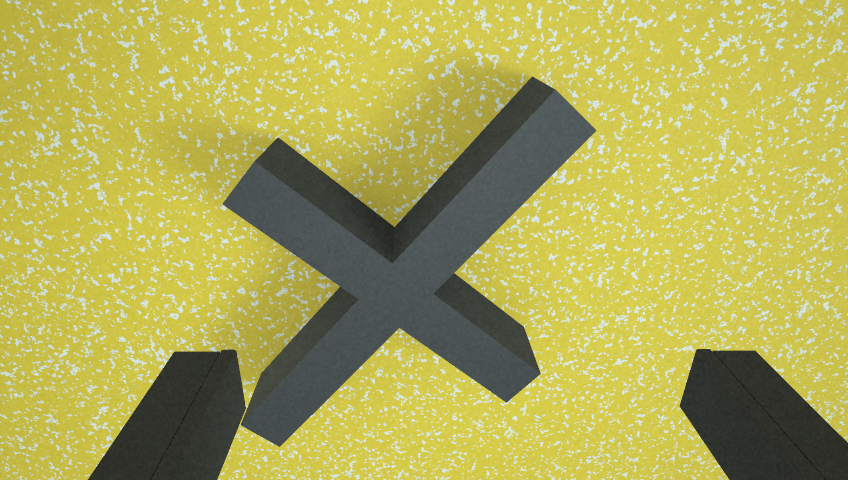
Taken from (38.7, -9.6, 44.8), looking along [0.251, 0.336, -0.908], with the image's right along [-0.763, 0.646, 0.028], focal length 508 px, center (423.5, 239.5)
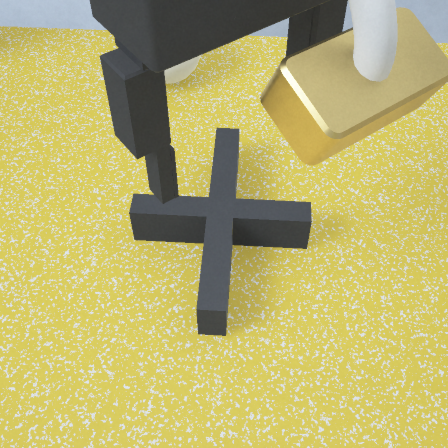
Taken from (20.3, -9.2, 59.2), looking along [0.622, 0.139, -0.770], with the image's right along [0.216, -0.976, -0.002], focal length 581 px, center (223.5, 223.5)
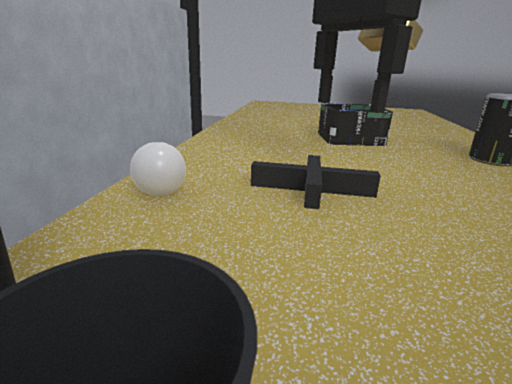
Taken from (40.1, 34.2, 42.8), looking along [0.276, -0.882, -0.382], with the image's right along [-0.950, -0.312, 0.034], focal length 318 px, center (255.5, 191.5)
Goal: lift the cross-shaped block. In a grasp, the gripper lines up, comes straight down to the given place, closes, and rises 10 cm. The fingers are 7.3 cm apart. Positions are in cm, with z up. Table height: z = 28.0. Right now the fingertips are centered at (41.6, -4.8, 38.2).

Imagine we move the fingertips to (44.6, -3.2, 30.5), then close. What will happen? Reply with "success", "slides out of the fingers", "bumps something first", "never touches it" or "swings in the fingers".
success

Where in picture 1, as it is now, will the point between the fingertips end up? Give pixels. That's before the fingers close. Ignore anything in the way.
(400, 297)

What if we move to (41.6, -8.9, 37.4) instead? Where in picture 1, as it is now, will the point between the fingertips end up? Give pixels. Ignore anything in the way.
(295, 181)
